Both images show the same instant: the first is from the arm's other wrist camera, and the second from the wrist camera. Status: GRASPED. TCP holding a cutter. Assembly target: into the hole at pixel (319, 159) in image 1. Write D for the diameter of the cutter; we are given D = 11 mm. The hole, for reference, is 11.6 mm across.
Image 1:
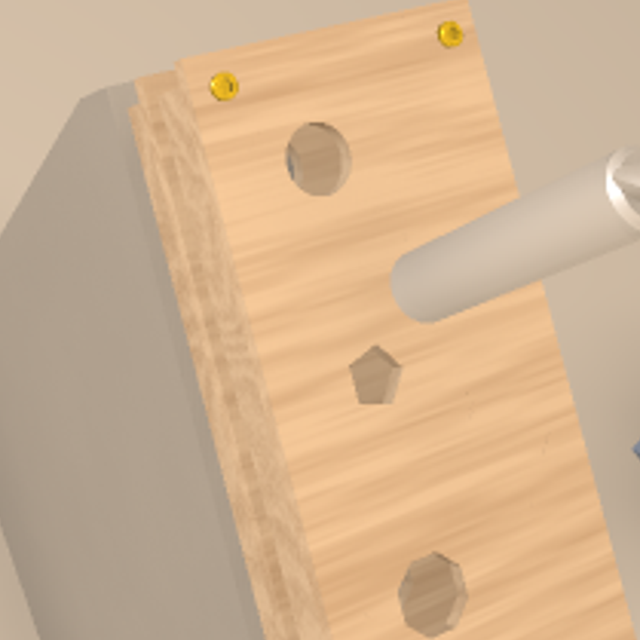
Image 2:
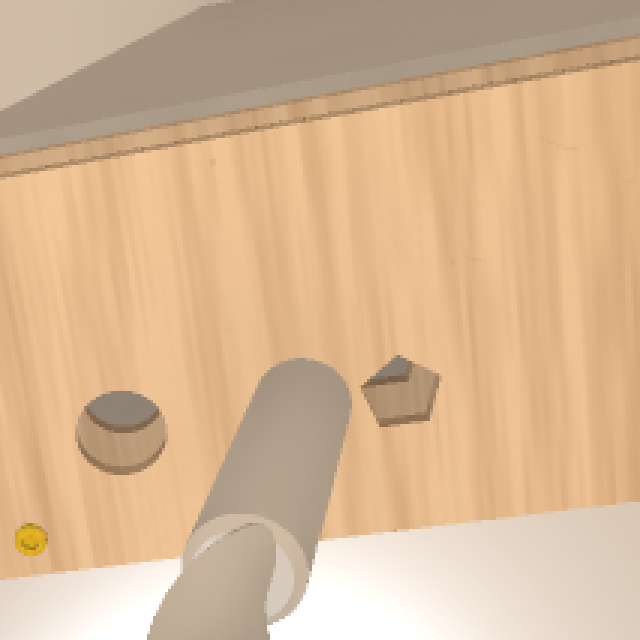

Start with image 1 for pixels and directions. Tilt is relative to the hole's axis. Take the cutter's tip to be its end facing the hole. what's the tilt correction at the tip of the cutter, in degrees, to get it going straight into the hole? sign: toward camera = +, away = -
-2°
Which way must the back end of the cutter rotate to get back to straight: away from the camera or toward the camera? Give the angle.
Toward the camera, 2°
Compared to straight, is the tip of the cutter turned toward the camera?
Yes
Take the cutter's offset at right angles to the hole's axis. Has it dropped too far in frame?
Yes
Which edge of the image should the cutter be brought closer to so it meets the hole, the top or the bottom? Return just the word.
top
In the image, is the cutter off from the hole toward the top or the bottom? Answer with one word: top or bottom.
bottom
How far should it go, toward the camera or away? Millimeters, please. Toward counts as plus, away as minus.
+6.9 mm
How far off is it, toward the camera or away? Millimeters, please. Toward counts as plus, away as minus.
-6.9 mm
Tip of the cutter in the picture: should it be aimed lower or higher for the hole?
higher
